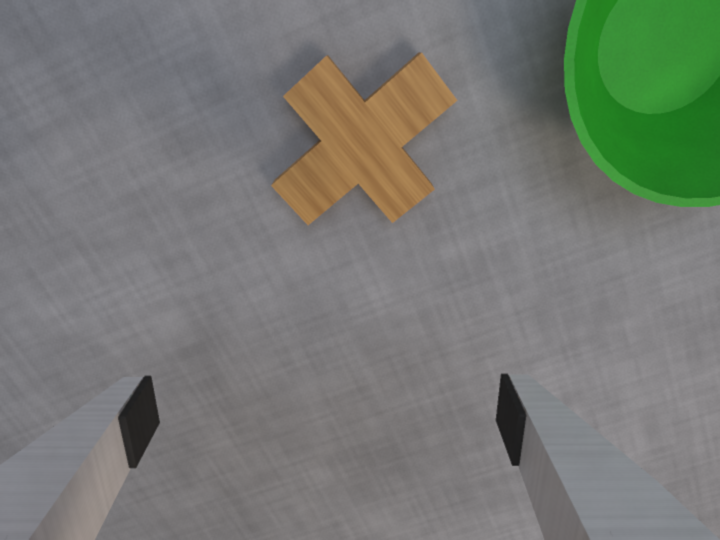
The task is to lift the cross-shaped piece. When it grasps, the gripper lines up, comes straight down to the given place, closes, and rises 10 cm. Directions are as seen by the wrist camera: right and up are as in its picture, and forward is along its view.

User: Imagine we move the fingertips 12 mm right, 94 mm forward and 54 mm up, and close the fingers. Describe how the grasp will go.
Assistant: A finger catches its edge, and pushes it aside.
